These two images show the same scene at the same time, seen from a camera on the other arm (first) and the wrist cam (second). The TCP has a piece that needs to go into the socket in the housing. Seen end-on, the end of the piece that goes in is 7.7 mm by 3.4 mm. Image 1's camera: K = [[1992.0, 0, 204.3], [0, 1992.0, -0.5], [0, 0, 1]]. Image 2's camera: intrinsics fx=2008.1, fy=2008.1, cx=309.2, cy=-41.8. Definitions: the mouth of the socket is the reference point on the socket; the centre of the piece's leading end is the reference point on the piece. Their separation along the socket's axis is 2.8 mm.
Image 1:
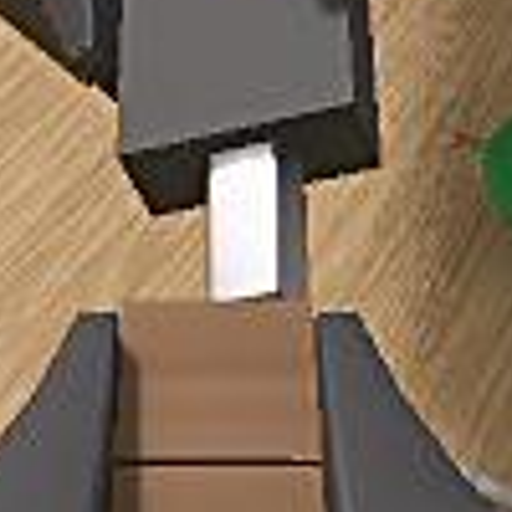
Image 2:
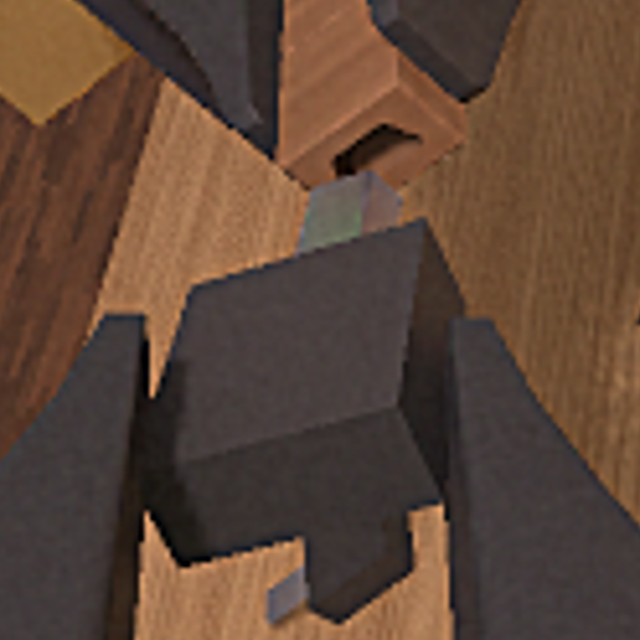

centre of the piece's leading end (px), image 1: (251, 311)
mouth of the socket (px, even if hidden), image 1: (218, 339)
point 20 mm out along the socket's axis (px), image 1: (218, 153)
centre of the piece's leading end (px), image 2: (349, 195)
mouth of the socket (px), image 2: (371, 155)
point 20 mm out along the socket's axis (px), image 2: (375, 336)
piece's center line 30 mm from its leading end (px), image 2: (294, 443)
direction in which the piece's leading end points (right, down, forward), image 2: [0.14, -0.42, 0.90]
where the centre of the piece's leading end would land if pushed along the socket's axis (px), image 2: (349, 171)
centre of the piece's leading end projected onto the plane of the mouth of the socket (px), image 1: (252, 339)

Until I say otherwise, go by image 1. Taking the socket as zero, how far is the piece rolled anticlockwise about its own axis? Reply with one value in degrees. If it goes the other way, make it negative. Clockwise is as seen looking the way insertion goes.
-19

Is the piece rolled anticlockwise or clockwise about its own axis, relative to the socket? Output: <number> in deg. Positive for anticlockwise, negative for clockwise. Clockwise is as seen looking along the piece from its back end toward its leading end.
-19

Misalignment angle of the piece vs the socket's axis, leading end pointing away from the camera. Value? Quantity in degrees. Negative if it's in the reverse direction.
10

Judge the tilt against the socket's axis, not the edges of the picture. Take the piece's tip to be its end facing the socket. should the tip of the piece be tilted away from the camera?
no

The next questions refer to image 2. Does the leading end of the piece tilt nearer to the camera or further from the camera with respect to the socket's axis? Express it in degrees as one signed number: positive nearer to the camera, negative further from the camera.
-8

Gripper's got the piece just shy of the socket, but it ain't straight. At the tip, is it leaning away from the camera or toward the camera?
Away
